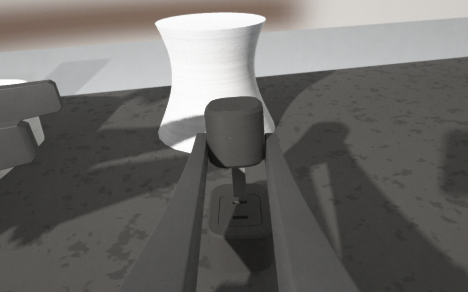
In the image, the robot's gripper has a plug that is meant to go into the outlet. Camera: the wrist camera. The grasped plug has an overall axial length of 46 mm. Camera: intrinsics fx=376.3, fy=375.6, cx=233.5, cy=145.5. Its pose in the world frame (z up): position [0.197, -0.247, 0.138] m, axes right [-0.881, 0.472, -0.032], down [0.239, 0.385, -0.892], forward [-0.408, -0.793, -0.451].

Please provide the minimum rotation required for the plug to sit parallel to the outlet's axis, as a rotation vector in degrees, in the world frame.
[-7, 1, 0]

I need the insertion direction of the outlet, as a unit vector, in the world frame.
[0.00, 0.00, -1.00]

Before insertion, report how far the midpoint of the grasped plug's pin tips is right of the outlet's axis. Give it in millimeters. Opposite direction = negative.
0.4

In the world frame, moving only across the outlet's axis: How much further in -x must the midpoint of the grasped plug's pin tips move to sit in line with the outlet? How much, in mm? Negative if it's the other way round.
-2.5

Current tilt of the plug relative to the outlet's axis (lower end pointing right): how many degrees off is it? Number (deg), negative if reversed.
3

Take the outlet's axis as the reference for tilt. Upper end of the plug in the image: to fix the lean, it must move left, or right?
right

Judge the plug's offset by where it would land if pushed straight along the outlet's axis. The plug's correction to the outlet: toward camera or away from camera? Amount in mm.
Toward camera, 4.7 mm.

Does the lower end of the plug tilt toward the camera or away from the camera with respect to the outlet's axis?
Toward

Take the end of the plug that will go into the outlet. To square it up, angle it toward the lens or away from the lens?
Away from the lens
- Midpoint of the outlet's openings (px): (240, 209)
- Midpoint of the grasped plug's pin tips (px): (240, 190)
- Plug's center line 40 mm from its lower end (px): (234, 115)
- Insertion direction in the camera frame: [0.03, 0.89, 0.45]
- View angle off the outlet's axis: 54°
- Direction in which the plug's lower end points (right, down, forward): [0.08, 0.94, 0.34]
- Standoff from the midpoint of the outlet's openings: 8.3 mm
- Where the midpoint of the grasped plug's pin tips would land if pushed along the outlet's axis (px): (240, 204)
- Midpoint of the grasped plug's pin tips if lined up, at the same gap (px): (239, 196)
